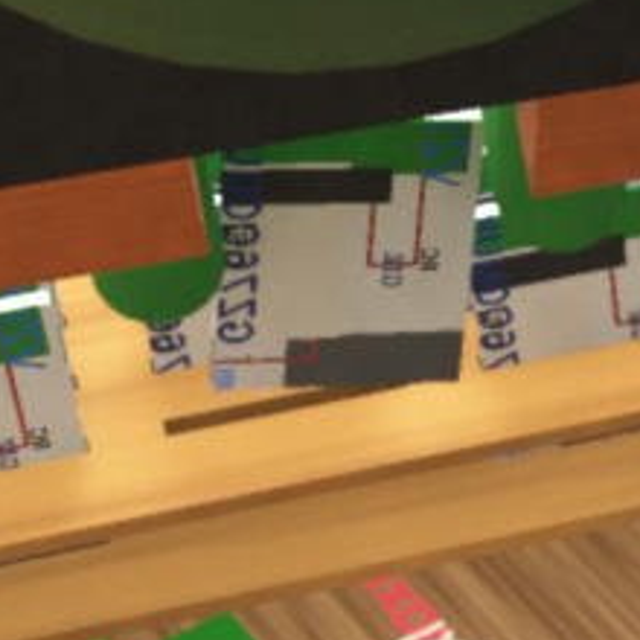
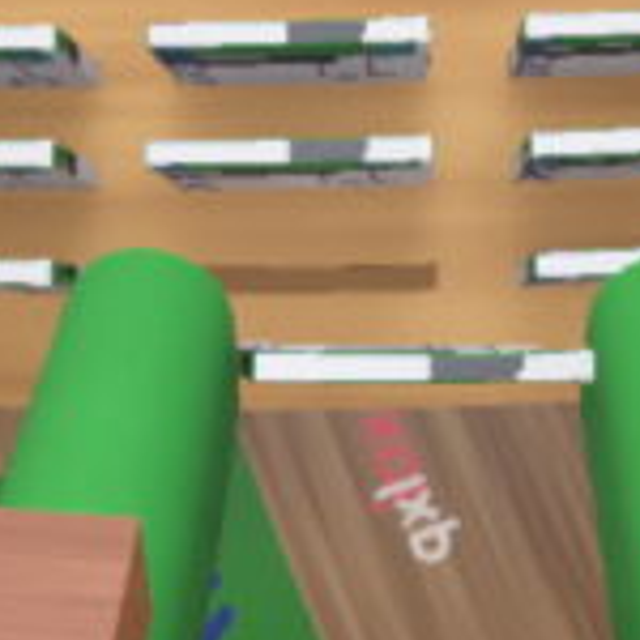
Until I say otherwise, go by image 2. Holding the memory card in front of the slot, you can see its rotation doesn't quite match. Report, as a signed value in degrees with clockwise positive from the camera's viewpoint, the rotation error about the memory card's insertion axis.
+2 degrees
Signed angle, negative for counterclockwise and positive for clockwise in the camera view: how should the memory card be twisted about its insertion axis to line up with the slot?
-2°
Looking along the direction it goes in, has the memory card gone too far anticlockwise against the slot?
No
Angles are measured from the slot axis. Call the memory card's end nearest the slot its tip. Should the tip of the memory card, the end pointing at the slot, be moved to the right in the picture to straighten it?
Yes
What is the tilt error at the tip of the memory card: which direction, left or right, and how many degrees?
Left, 11°
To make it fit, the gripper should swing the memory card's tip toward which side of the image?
Right
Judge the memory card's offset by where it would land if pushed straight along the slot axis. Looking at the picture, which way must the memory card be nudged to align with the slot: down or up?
Up
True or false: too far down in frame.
True
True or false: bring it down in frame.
False
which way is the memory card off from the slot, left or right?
right
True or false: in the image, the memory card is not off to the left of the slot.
True
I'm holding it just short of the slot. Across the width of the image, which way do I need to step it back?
To the left.
